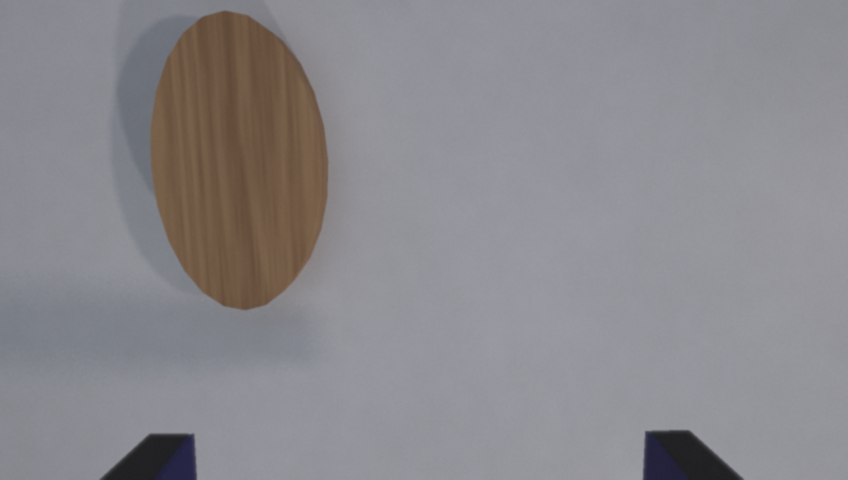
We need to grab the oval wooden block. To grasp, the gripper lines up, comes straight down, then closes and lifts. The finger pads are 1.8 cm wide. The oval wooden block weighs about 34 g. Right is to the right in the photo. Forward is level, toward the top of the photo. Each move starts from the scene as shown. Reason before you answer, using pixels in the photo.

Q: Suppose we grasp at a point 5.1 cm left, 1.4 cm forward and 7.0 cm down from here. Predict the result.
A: Open fingertips: [108, 316] and [404, 315]
Their height above the table: 1.1 cm
Way in: clear.
The fingers overlap it by 0.6 cm from their tips.
They only catch its edge, so the first finger pushes it aside.
Answer: A finger catches its edge, and pushes it aside.

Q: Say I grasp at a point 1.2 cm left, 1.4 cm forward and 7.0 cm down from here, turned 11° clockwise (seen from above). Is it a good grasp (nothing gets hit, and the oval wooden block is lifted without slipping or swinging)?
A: Open fingertips: [235, 289] and [526, 342]
Their height above the table: 1.1 cm
Way in: a finger hits the oval wooden block at [233, 265].
Answer: No.
